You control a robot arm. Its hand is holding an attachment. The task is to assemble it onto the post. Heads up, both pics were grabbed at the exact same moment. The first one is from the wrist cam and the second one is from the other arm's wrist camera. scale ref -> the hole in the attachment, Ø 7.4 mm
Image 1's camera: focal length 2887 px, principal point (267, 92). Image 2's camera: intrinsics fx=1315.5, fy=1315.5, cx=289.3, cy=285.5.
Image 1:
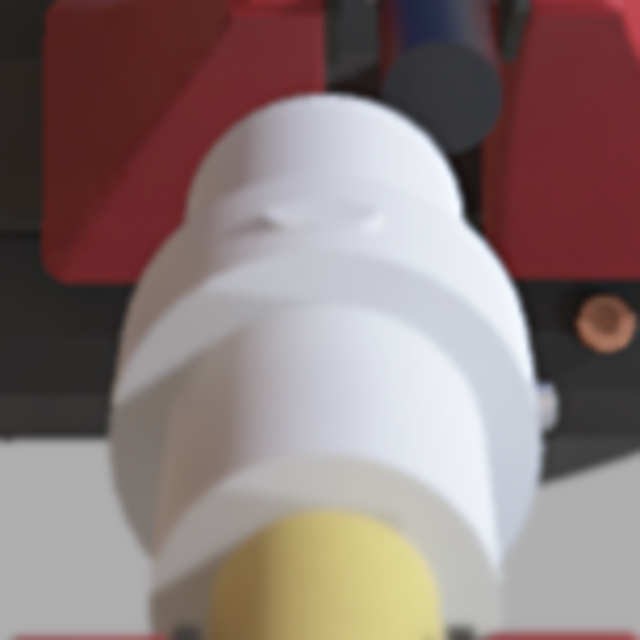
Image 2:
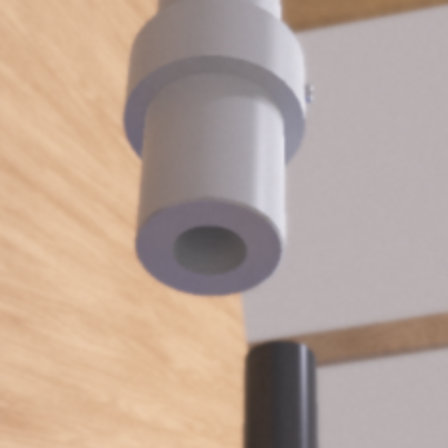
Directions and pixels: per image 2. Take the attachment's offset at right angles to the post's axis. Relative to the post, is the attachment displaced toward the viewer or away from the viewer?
Toward the viewer
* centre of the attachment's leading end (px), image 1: (323, 223)
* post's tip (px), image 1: (442, 97)
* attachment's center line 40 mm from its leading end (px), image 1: (324, 587)
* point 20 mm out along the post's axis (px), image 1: (459, 232)
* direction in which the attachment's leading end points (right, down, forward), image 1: [0.02, -0.33, 0.94]
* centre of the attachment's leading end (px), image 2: (209, 250)
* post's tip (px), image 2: (280, 361)
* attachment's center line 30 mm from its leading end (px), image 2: (217, 52)
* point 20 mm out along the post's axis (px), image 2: (279, 207)
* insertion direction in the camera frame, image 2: [0.01, 0.77, -0.63]
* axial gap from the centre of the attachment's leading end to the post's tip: 11.4 mm
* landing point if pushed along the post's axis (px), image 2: (206, 343)
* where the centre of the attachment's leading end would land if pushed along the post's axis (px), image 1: (322, 148)
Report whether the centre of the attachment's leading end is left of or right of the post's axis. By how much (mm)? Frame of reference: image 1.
left, 7.1 mm
